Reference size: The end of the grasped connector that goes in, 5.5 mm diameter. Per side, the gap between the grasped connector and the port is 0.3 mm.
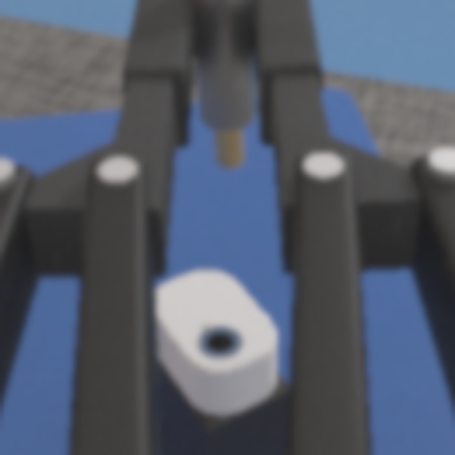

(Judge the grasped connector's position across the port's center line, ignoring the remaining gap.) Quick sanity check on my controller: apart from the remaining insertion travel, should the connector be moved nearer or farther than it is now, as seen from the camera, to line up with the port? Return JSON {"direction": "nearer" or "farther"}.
{"direction": "nearer"}

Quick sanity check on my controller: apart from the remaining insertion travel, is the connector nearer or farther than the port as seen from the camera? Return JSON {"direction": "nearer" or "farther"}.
{"direction": "farther"}

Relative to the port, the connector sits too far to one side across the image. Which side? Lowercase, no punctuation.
right
